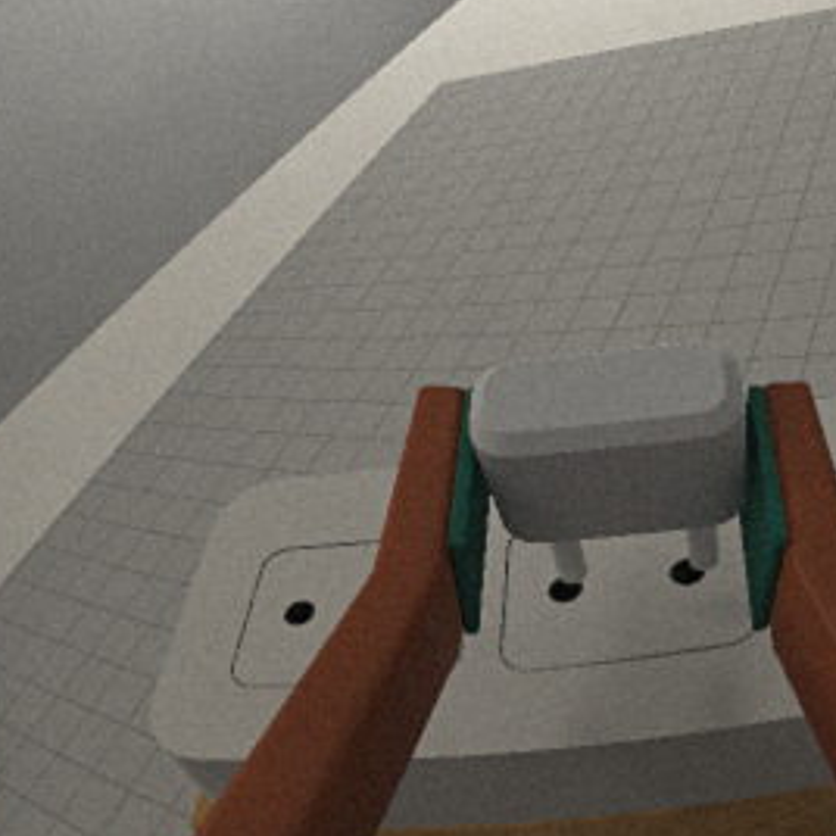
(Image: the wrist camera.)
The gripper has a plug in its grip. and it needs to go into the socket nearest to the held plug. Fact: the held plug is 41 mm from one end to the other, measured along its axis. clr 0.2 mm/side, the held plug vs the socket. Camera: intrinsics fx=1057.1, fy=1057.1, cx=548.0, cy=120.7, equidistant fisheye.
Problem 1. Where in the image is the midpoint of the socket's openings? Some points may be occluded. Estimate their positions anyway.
(626, 581)
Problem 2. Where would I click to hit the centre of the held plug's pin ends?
(638, 566)
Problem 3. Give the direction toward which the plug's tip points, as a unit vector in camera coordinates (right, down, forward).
[0.16, 0.81, 0.56]
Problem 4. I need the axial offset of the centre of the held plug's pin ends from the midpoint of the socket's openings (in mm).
8.7 mm
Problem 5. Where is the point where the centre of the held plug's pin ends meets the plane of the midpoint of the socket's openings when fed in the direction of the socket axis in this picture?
(648, 602)
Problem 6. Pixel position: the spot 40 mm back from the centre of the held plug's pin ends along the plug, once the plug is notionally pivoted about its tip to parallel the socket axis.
(582, 357)
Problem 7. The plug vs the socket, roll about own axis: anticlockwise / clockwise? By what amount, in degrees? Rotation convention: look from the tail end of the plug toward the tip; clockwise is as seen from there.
clockwise, 1°
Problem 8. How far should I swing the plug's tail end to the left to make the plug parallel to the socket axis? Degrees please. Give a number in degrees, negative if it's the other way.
2
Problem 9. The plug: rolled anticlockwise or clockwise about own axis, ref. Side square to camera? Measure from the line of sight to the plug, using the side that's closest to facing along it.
clockwise
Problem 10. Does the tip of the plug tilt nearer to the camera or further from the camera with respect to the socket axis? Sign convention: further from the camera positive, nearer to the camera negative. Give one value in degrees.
10
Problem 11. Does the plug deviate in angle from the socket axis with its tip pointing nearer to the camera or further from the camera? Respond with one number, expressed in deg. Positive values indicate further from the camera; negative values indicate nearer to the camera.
10
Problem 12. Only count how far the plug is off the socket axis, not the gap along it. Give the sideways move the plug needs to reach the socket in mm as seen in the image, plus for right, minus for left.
-2.4 mm
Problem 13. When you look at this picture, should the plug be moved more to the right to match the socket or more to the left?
left
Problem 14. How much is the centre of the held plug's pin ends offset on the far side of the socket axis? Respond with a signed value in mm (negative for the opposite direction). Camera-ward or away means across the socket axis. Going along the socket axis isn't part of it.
-5.4
